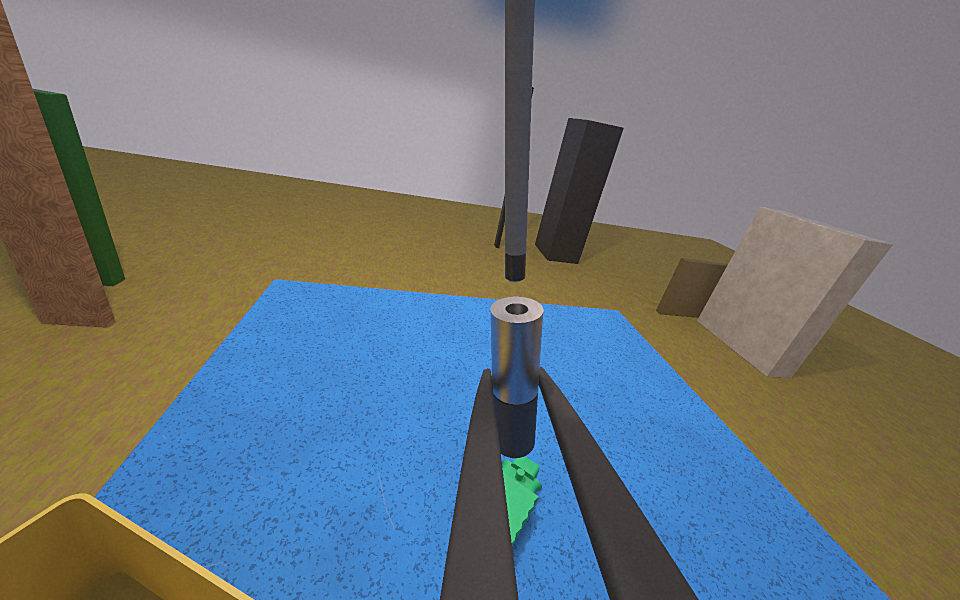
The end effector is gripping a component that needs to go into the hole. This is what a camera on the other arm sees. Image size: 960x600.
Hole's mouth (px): [516, 308]
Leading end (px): [515, 278]
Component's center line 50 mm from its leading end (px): [517, 120]
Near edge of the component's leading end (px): [514, 282]
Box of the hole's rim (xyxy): [505, 303, 528, 314]
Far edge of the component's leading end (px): [515, 275]
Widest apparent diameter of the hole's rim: 23 px
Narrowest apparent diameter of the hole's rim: 11 px
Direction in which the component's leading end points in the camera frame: [0.04, 0.85, 0.53]
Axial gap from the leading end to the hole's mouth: 11.7 mm
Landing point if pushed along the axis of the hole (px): [514, 307]

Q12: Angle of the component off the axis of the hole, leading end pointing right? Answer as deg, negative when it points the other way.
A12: 0

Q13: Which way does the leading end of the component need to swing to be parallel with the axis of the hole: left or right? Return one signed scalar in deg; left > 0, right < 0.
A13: 0

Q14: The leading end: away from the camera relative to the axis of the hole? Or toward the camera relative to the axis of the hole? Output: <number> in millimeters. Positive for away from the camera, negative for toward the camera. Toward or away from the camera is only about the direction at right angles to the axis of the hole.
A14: 0.6

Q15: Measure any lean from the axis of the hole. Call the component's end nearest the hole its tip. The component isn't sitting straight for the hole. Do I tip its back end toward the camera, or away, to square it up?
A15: Away

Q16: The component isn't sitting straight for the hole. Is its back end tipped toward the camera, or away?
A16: Toward
